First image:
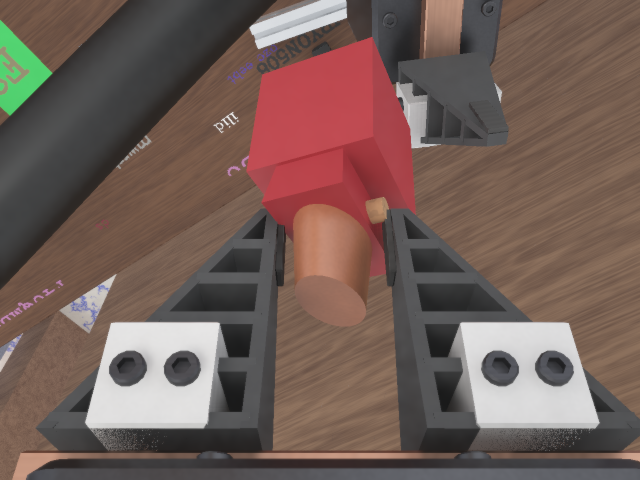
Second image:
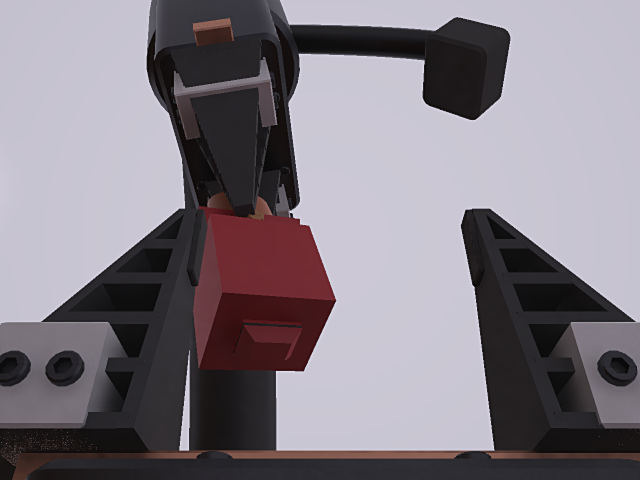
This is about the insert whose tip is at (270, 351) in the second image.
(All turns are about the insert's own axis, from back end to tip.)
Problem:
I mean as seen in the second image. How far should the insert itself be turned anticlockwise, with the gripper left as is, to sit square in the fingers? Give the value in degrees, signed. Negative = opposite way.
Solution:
23.7
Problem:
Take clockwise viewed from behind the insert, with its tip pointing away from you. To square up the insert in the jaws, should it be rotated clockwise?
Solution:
yes
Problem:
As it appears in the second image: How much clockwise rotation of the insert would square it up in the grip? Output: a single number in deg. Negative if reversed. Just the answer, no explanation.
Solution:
-23.7
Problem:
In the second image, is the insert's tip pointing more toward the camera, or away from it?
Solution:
toward
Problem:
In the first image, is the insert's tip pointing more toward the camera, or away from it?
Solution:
away
